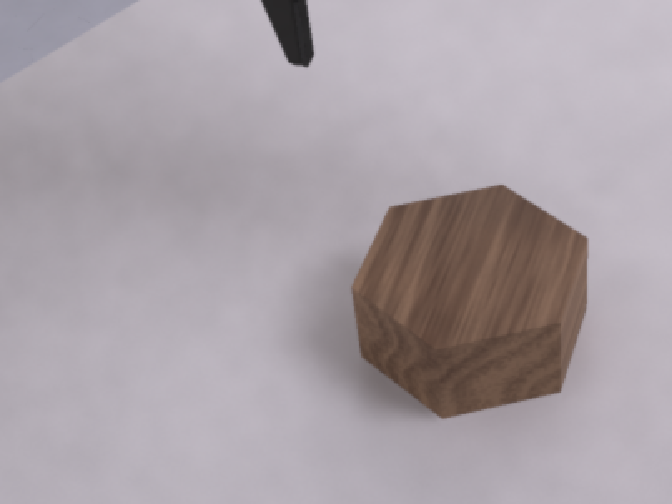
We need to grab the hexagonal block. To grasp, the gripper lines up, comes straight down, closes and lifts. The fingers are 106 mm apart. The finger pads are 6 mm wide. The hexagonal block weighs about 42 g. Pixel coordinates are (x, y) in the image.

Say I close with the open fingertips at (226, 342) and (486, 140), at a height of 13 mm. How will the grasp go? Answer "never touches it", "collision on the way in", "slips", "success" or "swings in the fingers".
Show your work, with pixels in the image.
Way in: clear.
Between the pads: nothing. They close 6 mm to the side of it.
Answer: never touches it
